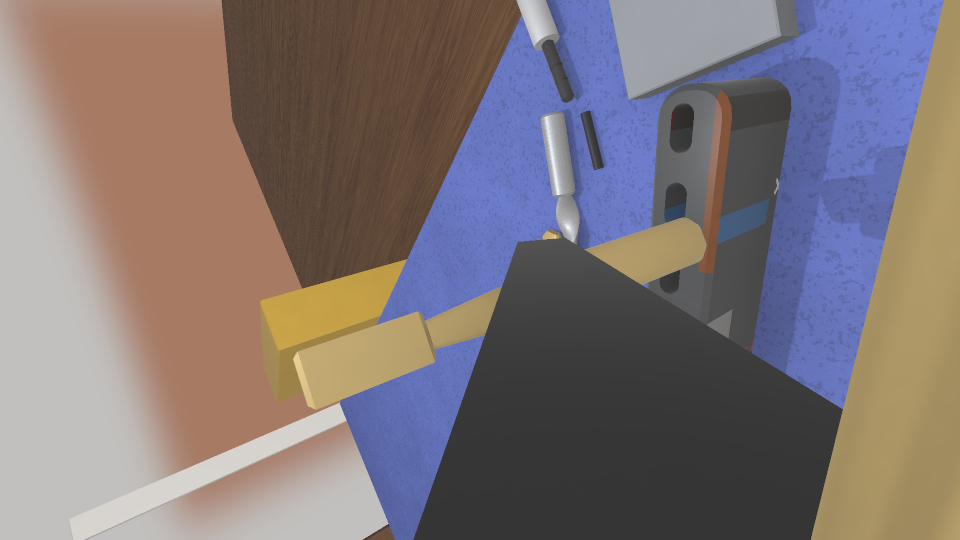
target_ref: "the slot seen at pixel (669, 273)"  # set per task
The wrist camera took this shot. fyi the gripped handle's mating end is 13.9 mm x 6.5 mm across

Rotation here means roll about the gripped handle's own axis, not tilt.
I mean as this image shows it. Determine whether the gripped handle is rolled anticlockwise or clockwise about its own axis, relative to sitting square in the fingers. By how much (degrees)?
anticlockwise, 28°
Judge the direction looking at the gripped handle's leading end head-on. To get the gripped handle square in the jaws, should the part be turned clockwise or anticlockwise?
anticlockwise
